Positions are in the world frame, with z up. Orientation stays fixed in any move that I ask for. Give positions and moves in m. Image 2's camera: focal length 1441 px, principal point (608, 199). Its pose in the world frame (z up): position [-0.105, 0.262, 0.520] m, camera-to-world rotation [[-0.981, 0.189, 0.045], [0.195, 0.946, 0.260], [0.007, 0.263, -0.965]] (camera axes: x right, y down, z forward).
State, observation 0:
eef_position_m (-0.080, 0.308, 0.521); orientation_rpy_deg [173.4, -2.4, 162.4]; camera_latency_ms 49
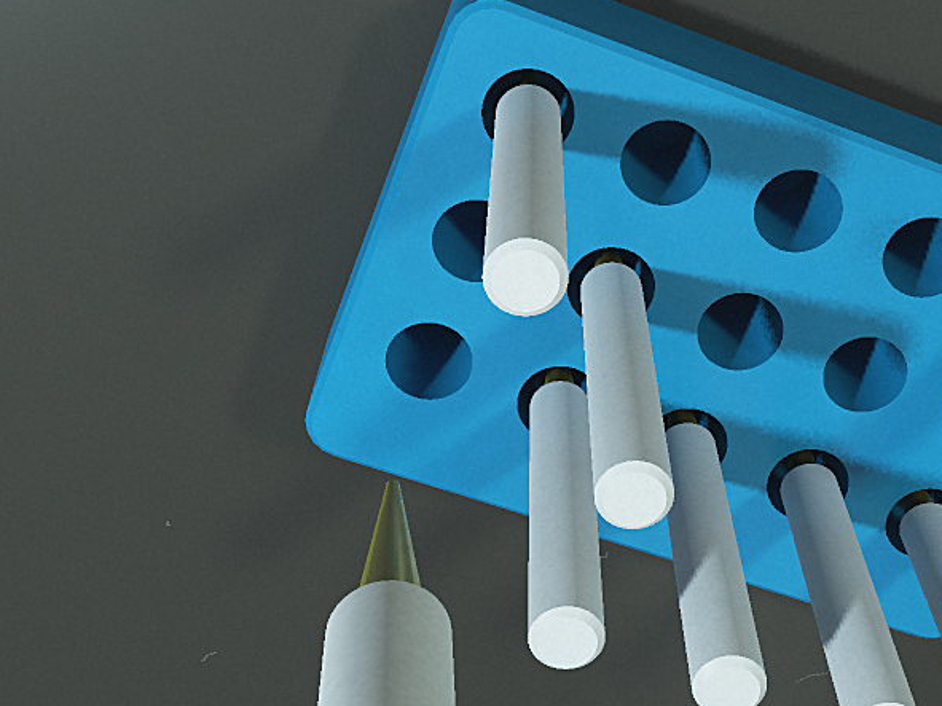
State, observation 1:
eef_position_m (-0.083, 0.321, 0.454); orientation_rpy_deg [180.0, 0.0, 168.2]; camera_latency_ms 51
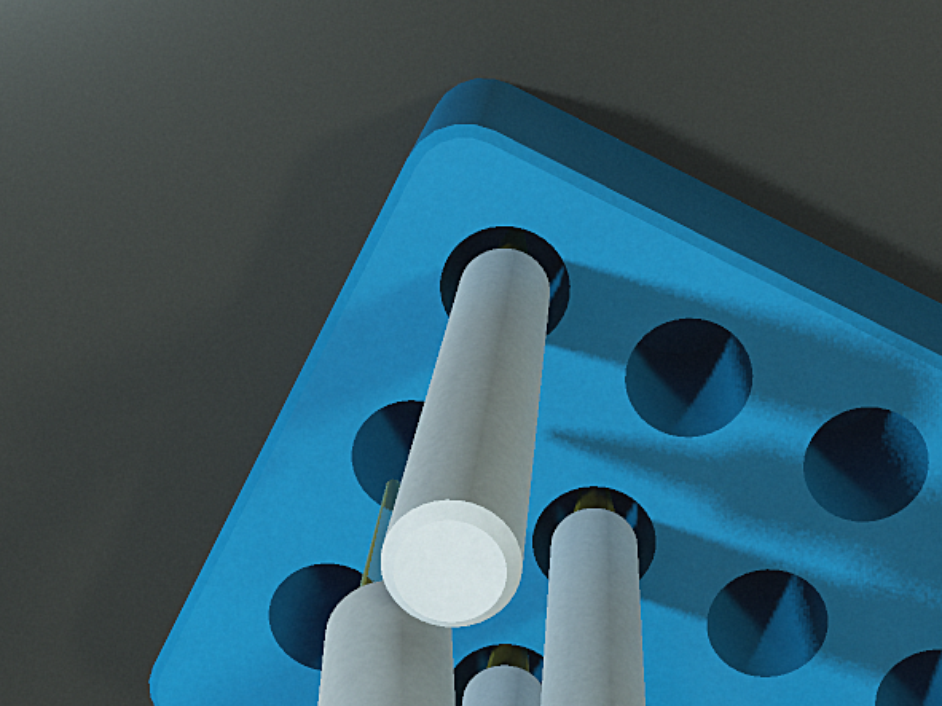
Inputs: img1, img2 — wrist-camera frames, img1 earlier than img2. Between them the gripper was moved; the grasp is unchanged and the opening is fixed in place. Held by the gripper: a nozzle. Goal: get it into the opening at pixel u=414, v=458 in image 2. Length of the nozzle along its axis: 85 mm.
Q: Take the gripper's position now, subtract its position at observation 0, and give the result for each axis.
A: (-0.003, 0.013, -0.067)
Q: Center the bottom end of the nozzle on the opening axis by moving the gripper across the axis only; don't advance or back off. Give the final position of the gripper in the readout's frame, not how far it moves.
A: (-0.081, 0.328, 0.454)
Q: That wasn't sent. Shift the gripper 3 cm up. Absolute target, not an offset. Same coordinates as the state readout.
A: (-0.083, 0.321, 0.484)
